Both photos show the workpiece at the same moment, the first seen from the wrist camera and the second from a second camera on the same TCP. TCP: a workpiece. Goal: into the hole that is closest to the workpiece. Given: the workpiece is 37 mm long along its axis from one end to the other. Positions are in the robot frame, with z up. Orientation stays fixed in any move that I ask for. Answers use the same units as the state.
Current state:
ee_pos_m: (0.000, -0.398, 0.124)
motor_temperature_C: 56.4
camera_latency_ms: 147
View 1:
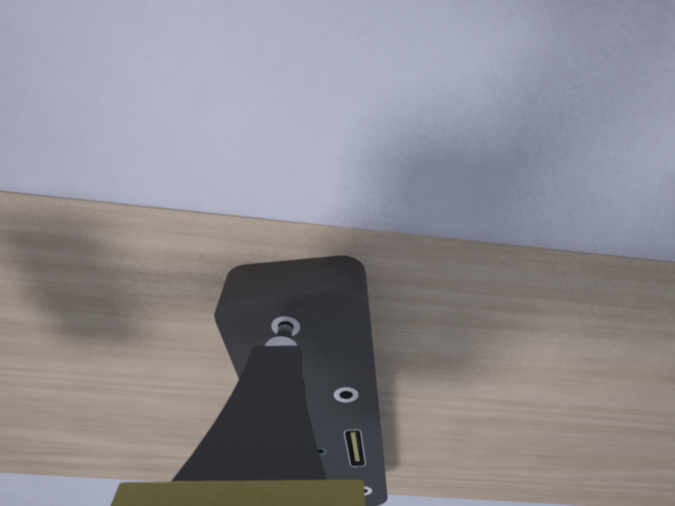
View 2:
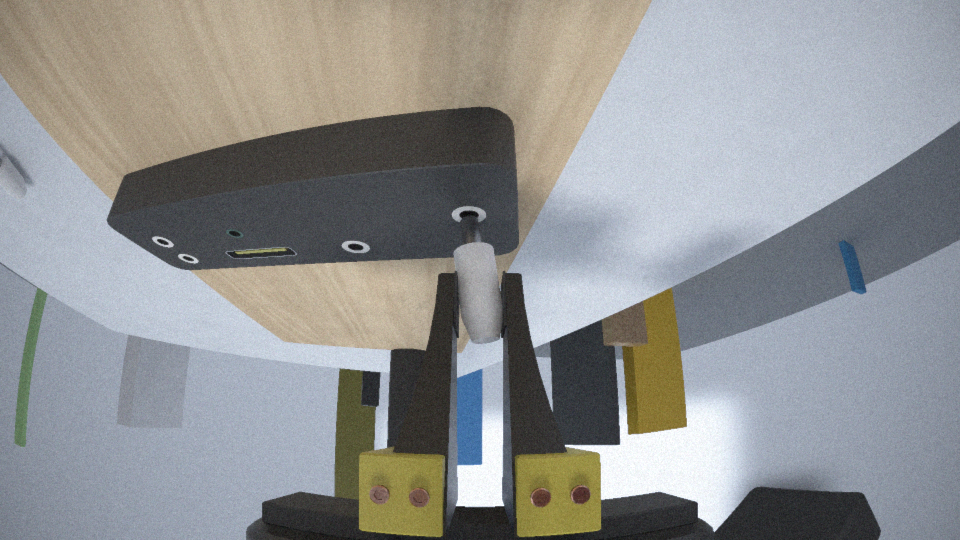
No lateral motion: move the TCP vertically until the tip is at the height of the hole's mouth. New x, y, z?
(0.000, -0.398, 0.123)
